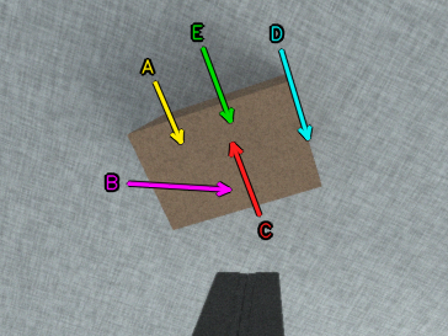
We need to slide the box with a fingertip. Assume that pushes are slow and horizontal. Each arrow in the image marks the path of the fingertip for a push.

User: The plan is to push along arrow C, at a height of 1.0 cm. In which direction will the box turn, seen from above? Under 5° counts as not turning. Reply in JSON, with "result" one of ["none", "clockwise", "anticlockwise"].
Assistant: {"result": "clockwise"}
